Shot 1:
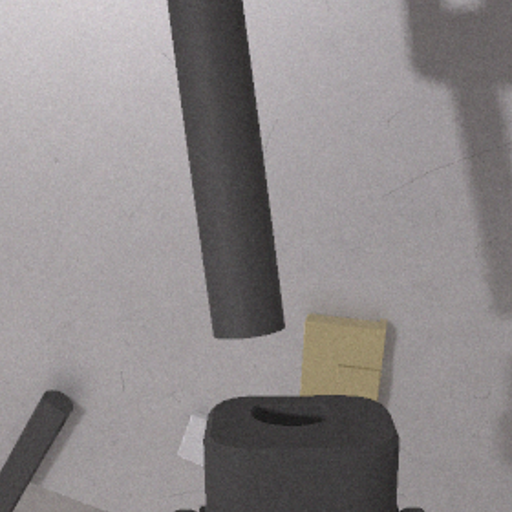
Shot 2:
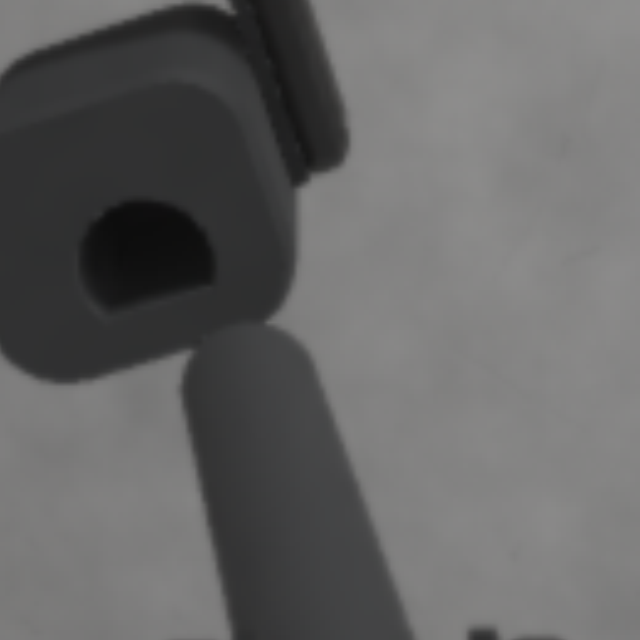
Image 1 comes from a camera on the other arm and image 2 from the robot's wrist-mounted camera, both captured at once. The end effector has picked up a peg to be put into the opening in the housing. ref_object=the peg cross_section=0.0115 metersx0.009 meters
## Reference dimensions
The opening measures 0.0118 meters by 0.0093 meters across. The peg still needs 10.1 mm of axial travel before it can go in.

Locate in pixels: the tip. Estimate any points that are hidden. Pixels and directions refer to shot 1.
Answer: (249, 331)
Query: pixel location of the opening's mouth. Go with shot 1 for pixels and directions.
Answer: (291, 411)
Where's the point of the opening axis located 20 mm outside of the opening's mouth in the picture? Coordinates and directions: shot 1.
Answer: (291, 281)
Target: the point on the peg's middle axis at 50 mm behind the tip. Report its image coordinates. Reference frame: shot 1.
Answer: (207, 18)
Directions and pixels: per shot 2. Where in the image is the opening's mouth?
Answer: (145, 266)
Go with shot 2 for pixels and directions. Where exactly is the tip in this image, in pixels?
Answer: (249, 387)
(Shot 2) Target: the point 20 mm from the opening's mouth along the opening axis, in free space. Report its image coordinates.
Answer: (128, 339)
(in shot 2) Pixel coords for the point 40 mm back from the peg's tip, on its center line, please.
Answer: (309, 597)
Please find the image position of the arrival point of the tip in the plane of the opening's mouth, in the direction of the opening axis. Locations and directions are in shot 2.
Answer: (252, 348)
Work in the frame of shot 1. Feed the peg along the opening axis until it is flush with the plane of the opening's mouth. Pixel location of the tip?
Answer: (250, 391)
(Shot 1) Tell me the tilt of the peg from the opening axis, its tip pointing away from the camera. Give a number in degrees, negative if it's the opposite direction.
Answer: -4
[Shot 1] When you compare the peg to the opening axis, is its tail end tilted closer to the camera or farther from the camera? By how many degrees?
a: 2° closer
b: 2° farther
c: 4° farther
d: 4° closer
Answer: c
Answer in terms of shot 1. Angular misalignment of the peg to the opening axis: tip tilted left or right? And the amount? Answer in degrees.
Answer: Right, 7°
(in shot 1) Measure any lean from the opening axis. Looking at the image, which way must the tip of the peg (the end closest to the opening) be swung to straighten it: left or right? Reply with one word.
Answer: left
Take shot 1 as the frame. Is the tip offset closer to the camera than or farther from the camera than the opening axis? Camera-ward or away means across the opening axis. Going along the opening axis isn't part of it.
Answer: Farther
